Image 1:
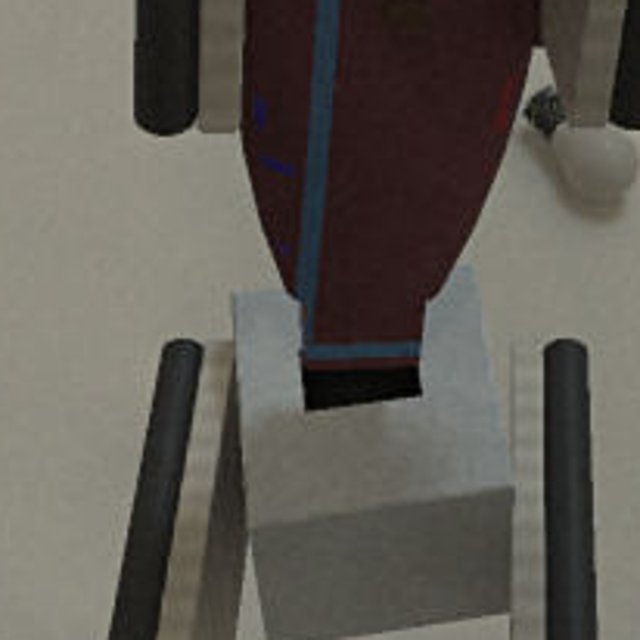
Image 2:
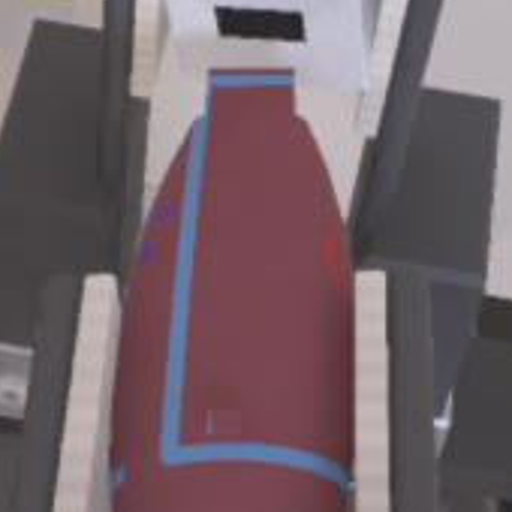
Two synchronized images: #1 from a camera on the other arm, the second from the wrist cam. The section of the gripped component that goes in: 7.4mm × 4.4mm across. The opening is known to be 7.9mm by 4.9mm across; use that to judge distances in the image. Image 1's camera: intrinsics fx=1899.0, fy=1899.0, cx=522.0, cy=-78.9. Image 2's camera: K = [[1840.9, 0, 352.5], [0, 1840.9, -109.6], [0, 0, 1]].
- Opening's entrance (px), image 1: (360, 372)
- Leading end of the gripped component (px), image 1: (358, 345)
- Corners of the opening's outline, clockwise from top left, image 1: (298, 349), (413, 334), (423, 396), (304, 412)
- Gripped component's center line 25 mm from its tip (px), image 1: (385, 23)
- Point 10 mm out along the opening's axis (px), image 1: (353, 285)
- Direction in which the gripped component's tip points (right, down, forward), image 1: [-0.11, 0.86, 0.50]
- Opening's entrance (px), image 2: (260, 24)
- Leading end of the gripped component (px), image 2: (252, 85)
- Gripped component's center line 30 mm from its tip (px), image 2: (236, 375)
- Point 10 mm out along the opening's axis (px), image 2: (242, 122)
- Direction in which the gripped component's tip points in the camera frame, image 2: [0.00, -0.63, 0.78]
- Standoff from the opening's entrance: 5.4 mm
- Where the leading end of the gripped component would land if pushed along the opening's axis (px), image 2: (261, 33)
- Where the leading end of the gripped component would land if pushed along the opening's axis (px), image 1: (362, 390)
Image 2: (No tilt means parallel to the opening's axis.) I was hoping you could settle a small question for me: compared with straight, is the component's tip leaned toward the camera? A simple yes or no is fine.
No
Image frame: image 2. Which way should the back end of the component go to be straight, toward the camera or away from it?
Away from the camera, by 14°.
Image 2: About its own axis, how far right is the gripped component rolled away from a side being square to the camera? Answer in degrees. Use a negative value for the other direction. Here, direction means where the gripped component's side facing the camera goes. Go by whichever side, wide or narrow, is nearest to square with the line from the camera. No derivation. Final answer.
-5
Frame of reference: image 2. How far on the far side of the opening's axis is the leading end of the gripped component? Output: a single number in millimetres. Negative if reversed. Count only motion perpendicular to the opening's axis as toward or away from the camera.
1.4
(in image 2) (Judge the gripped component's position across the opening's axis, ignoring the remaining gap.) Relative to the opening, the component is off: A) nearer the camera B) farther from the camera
B
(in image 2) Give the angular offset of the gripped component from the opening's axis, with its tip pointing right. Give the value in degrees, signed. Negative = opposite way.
-5
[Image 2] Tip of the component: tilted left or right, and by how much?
Left by 5°
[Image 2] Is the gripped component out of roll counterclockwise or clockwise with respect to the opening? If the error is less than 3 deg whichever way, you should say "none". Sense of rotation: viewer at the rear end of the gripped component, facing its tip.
none
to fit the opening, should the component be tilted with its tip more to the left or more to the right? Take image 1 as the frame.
right
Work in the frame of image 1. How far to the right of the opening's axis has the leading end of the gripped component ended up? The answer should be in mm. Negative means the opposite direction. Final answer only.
0.0
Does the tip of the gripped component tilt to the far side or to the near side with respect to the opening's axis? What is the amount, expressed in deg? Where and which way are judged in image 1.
Near side, 13 deg
